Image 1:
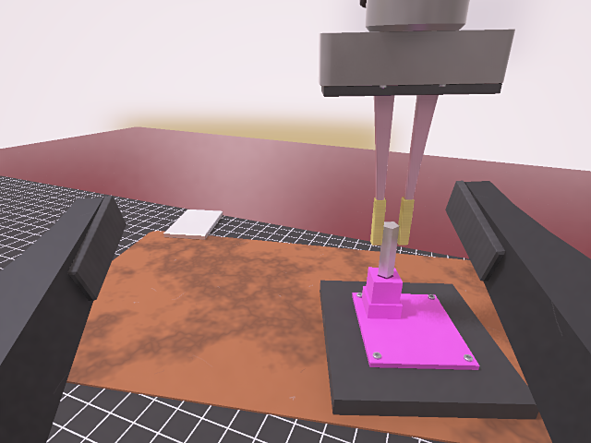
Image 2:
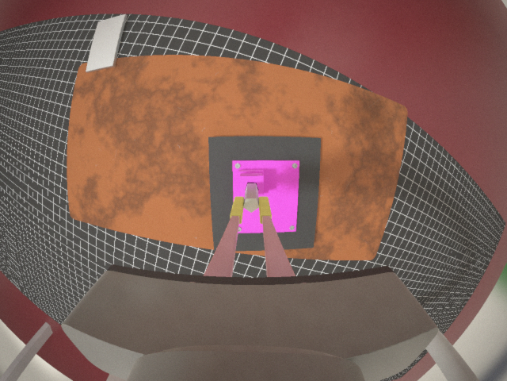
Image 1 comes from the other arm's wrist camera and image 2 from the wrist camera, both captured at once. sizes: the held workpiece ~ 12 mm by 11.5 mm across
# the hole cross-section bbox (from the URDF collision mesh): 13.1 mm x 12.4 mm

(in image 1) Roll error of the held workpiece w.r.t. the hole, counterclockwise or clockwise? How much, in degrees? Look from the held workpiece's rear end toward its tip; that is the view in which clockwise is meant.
0 degrees
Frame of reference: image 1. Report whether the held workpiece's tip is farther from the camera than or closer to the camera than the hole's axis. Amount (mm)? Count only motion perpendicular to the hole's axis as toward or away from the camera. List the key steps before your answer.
Image 1: tip at (385, 273), hole at (385, 274)
Image 2: tip at (251, 188), hole at (251, 188)
Let g be the gap along the axis, d the offset away from image 1's camera, and s the offset to the right in image 1
s ≈ -0.1 mm
In image 1 it looks 1.4 mm out along the axis: 0.87 g + 0.49 d = 1.4
In image 2 it looks 0.6 mm out along the axis: 0.21 g - 0.87 d + 0.45 s = 0.6
Solving: g = 1.8 mm, d = -0.3 mm
Answer: 0.3 mm closer
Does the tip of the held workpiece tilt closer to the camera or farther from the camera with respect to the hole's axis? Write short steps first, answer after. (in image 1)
If it were straight, the held workpiece would be seen about 61° from end-on
It's seen about 56° from end-on
Its rear end leans 61 - 56 = 5° closer to the camera, so its tip points farther from the camera
Answer: farther
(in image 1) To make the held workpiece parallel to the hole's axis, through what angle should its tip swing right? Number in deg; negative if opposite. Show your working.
Tip at (385, 273)
30 mm back along its center line: (388, 239)
If it were straight, that would be at (390, 238)
The difference has a component of 1.0 px left
At about 1.39 px/mm, that's 1.0 / 1.39 = 0.7 mm
Its rear end leans asin(0.7 / 30) = 1° that way, so its tip points right
Answer: -1
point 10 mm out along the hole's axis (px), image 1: (386, 263)
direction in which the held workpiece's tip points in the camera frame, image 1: [0.02, 0.89, 0.45]
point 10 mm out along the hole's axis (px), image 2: (252, 190)
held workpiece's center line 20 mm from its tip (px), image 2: (251, 195)
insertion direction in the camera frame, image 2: [-0.05, -0.22, 0.98]
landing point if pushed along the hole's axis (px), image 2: (251, 188)
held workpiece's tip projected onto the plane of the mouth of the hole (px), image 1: (384, 275)
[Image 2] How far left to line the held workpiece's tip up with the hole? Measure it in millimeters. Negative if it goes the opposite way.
-0.2
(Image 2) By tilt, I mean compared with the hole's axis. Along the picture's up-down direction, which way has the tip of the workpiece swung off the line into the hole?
Upward
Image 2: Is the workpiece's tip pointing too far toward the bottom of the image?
No
